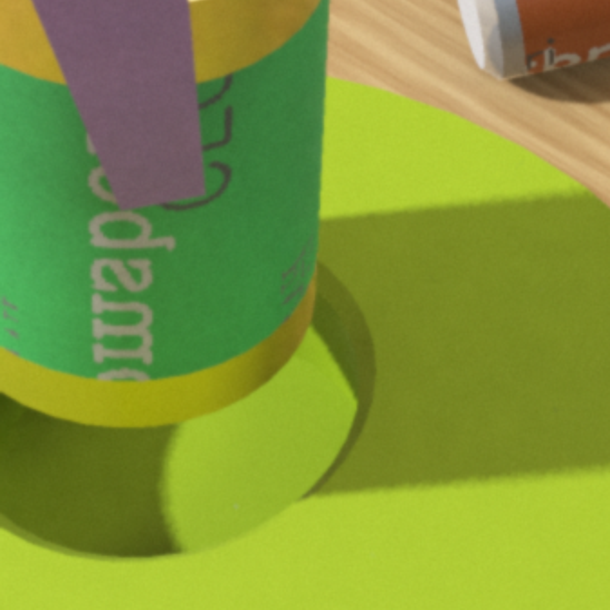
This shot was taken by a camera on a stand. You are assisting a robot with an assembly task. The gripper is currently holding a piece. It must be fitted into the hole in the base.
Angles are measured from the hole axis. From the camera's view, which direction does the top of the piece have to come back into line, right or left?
Left
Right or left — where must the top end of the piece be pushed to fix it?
It must be pushed to the left.
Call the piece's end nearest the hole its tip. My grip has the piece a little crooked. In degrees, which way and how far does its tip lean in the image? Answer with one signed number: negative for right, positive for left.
9°
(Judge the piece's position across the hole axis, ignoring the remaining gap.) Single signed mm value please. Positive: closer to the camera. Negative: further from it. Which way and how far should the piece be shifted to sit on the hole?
2
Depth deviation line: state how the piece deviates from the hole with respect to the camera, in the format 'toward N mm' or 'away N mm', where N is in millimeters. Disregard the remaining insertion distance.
away 2 mm
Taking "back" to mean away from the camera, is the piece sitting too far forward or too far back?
too far back
